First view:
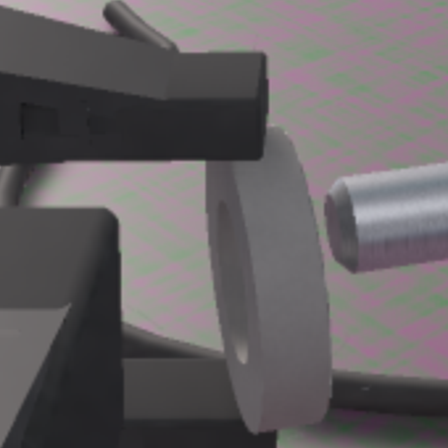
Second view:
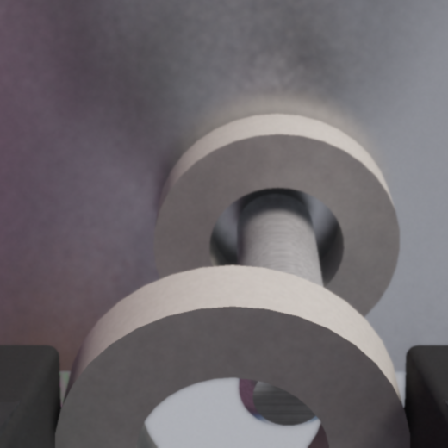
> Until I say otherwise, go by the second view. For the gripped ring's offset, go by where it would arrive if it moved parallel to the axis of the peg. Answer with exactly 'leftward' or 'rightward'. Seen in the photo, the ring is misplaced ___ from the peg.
leftward
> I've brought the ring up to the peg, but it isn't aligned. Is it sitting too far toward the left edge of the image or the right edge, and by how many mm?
The left edge, 6.3 mm
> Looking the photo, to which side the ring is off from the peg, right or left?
Left
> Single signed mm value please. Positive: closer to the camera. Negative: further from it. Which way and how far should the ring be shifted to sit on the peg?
-1.9
